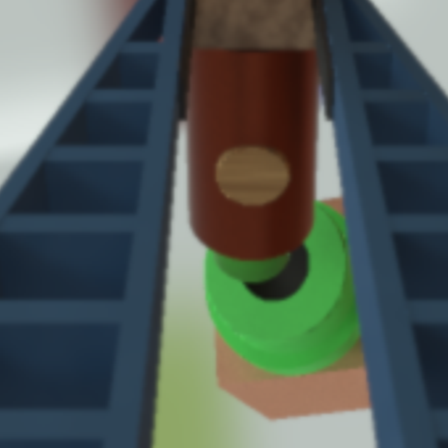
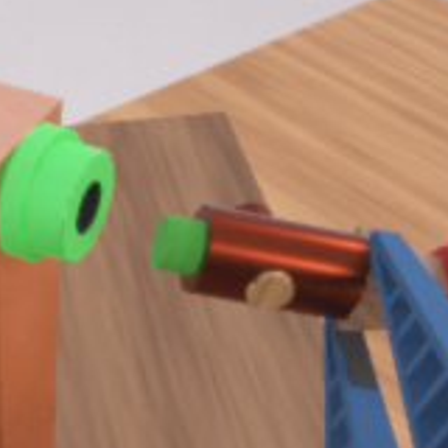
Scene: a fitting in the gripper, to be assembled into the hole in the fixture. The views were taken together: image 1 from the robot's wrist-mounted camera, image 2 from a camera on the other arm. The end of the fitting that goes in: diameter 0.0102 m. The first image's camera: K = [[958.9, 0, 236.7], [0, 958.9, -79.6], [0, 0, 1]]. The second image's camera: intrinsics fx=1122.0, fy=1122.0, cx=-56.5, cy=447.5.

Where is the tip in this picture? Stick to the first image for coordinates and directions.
(250, 254)

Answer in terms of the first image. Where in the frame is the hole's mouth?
(274, 263)

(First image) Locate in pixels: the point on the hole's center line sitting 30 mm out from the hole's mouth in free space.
(220, 197)

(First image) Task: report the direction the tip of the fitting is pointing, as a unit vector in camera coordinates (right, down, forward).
[0.00, 0.90, 0.43]

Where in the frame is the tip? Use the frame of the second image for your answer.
(159, 241)

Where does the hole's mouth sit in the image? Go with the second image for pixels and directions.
(89, 208)

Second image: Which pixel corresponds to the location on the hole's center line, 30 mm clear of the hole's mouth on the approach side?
(237, 252)

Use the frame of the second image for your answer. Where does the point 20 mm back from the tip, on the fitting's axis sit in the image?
(262, 261)

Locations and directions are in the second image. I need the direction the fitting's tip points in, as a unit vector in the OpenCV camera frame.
[-0.98, -0.16, -0.12]

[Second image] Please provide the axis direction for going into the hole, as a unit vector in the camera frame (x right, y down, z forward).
[-0.85, -0.35, 0.40]

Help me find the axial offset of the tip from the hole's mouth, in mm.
16.3

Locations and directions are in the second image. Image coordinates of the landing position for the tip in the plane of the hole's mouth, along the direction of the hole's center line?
(81, 217)

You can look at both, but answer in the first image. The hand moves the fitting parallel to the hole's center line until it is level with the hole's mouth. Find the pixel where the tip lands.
(277, 285)

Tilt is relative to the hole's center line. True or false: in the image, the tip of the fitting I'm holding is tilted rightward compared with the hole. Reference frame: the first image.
False

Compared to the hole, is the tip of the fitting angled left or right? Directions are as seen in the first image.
Left.

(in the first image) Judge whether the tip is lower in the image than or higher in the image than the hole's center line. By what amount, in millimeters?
3.2 mm lower

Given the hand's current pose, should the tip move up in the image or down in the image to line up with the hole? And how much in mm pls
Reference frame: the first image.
3.2 mm up

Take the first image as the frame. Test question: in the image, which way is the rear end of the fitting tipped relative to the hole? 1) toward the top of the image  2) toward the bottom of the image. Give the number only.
1

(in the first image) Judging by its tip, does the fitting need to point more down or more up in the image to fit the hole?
up
